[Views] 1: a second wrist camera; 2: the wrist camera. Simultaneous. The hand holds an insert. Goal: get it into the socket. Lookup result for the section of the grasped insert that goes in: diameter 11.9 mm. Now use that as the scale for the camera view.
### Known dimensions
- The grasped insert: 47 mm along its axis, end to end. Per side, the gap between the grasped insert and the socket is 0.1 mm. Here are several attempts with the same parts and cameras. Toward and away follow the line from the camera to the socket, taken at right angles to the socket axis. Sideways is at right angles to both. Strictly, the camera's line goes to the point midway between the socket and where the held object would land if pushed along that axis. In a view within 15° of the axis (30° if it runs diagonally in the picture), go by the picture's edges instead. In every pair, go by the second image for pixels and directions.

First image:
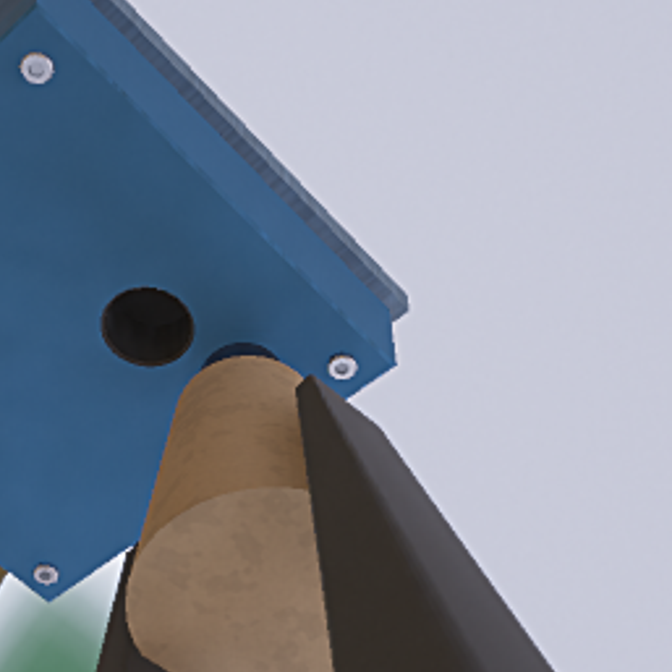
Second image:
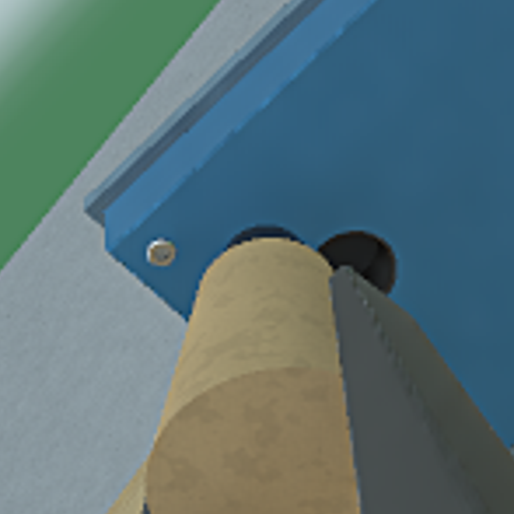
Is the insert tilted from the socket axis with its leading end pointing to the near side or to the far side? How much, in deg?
3° to the near side

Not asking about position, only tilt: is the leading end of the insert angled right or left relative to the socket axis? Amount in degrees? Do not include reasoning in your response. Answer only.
6° right

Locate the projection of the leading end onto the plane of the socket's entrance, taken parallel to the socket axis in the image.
[260, 247]

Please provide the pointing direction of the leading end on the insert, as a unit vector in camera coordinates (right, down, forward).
[-0.03, -0.48, 0.88]

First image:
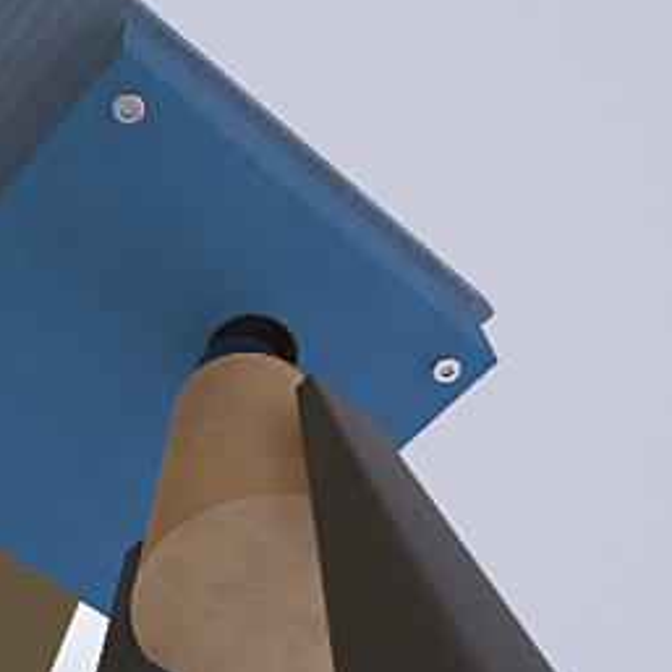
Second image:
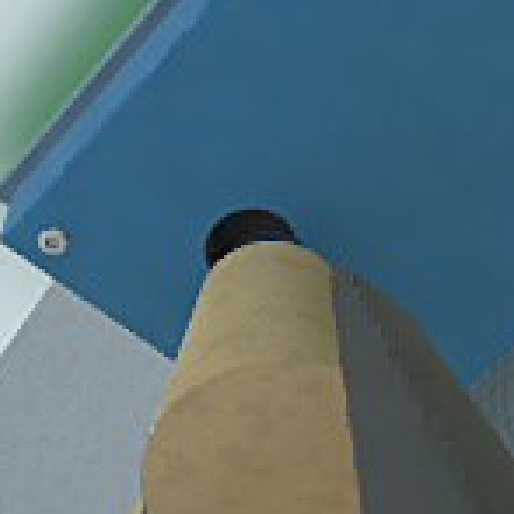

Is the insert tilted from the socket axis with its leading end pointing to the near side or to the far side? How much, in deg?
2° to the far side

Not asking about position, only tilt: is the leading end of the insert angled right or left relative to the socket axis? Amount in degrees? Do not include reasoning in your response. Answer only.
1° right

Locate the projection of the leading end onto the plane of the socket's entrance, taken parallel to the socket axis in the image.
[266, 249]

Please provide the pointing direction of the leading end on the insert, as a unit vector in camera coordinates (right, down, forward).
[-0.01, -0.45, 0.89]

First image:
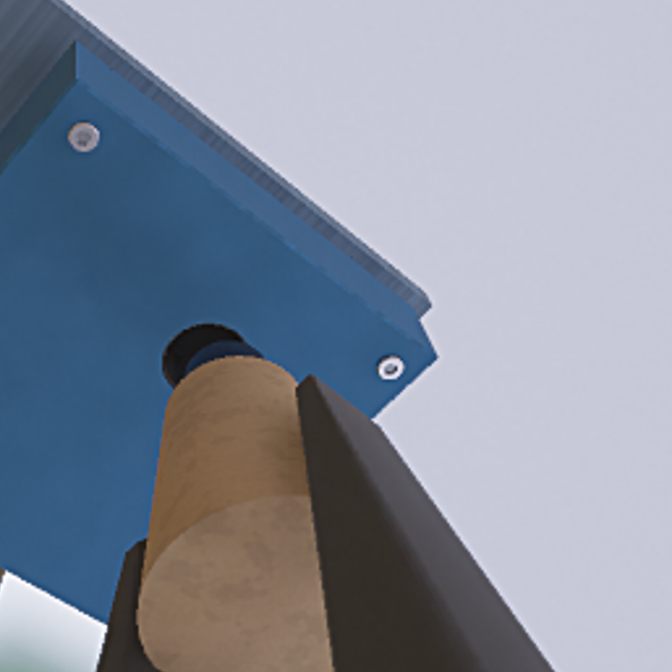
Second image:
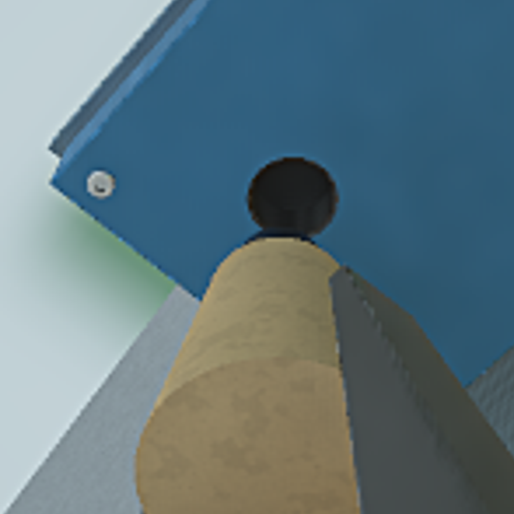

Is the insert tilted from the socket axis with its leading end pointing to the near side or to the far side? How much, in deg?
2° to the near side

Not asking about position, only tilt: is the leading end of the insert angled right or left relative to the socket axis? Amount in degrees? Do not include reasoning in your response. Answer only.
0°

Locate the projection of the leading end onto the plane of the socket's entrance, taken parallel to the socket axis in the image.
[281, 229]

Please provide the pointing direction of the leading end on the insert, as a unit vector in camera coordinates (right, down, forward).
[0.04, -0.45, 0.89]

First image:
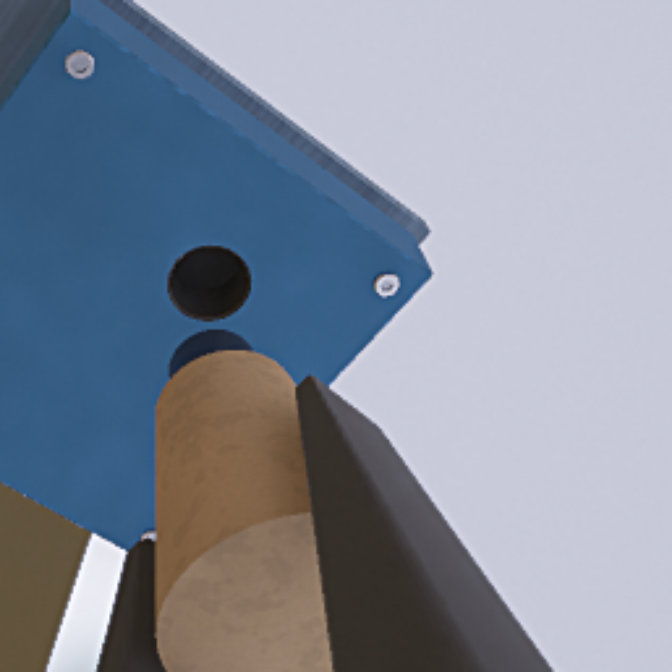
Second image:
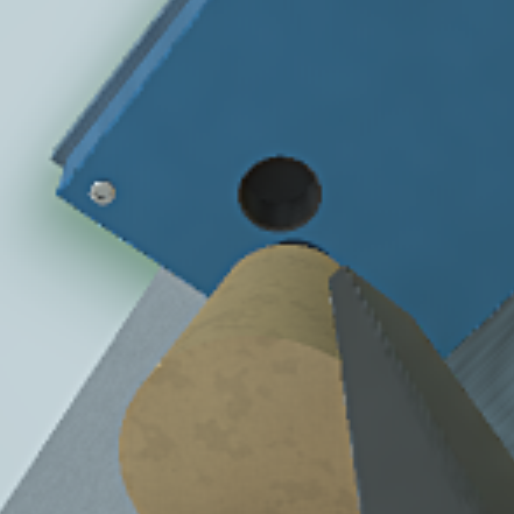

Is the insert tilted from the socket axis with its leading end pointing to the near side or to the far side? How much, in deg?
5° to the far side

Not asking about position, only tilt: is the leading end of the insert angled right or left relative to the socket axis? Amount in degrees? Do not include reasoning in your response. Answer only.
6° right

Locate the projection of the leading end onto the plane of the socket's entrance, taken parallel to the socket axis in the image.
[289, 199]

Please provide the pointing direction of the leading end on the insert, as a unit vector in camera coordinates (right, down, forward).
[0.12, -0.38, 0.92]
